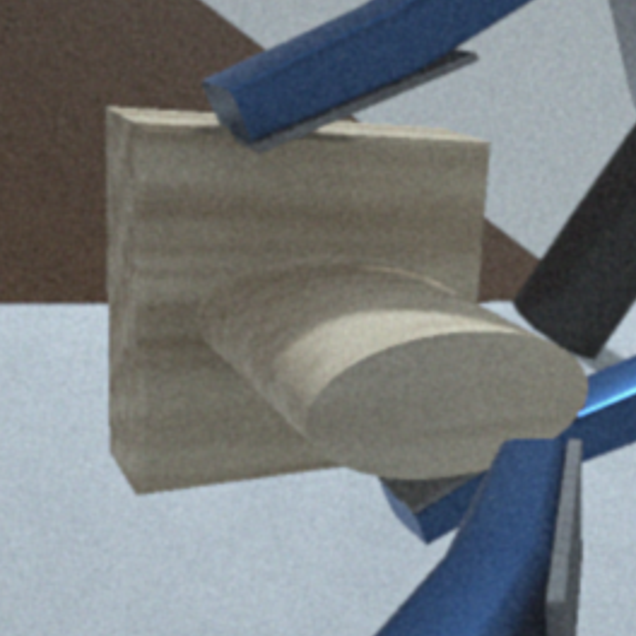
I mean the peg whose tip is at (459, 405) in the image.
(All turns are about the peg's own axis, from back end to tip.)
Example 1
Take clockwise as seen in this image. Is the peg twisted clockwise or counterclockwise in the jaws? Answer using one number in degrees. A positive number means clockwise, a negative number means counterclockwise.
+25
